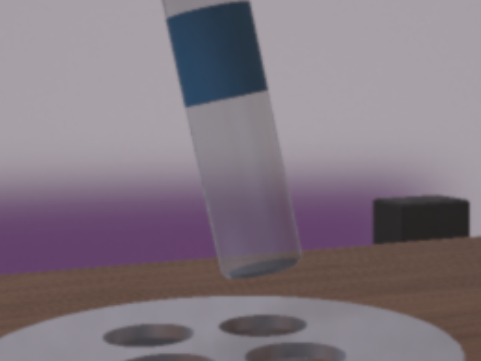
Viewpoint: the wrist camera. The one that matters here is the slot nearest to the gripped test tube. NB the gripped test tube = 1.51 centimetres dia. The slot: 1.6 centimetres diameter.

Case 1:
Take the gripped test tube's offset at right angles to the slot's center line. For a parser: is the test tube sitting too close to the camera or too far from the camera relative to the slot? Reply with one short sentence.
It is too far from the camera.
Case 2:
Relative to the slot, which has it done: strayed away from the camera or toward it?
away
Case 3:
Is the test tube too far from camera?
Yes
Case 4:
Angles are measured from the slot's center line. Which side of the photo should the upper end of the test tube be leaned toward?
The right.
